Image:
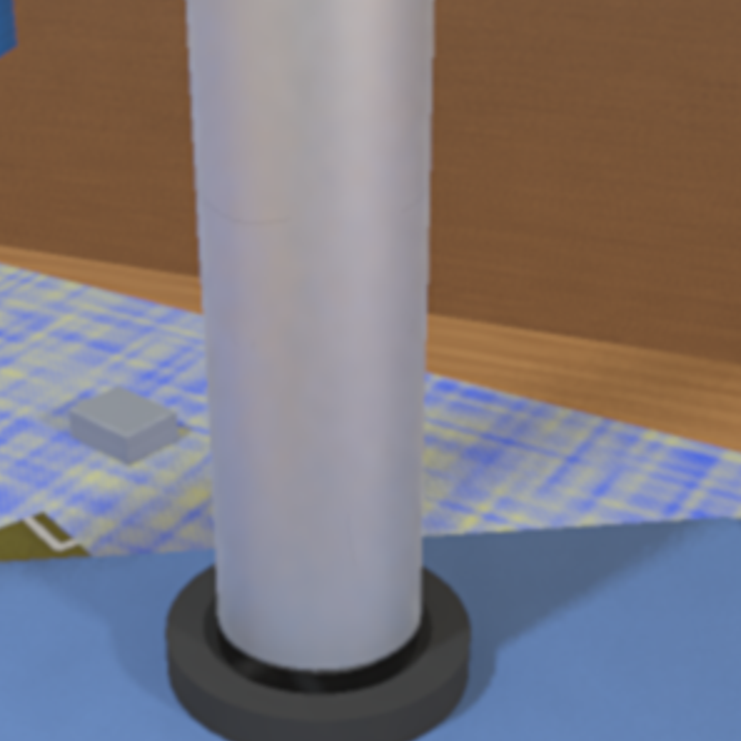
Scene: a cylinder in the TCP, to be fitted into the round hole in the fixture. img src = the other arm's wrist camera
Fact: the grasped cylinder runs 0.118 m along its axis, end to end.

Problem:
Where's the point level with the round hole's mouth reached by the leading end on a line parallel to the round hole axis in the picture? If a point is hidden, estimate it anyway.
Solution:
(318, 628)
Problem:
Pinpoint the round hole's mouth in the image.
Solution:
(316, 623)
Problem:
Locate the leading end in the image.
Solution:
(318, 624)
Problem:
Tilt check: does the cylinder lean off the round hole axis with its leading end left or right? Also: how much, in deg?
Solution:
right, 1 degree
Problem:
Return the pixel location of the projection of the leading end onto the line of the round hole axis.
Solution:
(316, 619)
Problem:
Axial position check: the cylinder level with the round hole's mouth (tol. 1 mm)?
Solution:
yes
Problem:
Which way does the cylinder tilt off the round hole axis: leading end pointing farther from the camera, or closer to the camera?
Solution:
closer
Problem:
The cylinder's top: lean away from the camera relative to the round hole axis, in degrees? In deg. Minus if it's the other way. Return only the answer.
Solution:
2
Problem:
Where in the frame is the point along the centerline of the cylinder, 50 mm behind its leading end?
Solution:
(313, 249)
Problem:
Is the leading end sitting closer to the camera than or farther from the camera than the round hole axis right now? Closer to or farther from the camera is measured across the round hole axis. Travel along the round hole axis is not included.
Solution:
closer
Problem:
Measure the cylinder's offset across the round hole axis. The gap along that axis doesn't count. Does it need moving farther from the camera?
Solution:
Yes.
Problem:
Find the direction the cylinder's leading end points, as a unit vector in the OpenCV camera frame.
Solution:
[0.07, 0.86, 0.50]
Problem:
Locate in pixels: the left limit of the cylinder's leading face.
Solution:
(235, 624)
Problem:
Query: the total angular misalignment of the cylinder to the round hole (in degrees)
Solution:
2 degrees
